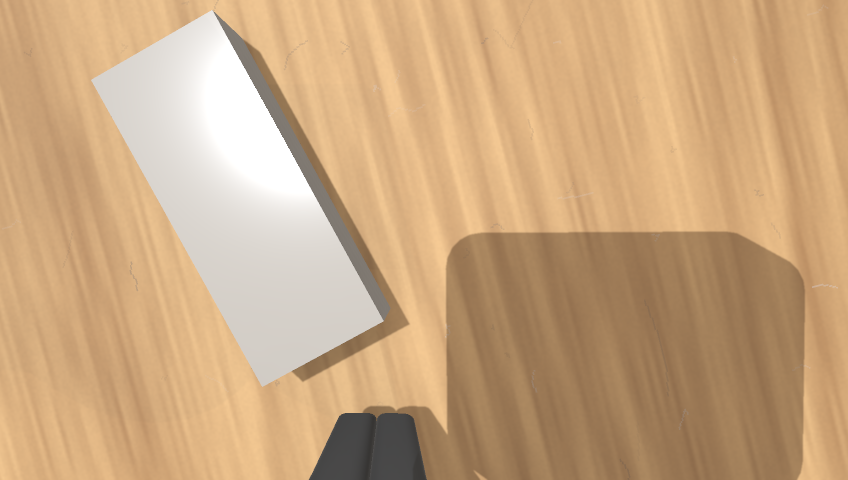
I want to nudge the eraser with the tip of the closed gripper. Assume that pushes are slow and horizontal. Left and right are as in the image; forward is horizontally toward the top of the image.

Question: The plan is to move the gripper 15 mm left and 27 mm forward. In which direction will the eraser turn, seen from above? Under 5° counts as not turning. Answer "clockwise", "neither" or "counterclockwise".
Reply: neither

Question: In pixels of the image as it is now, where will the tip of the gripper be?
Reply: (292, 275)

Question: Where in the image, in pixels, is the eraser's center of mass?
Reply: (251, 202)

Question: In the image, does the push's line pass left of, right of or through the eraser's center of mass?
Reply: Through it
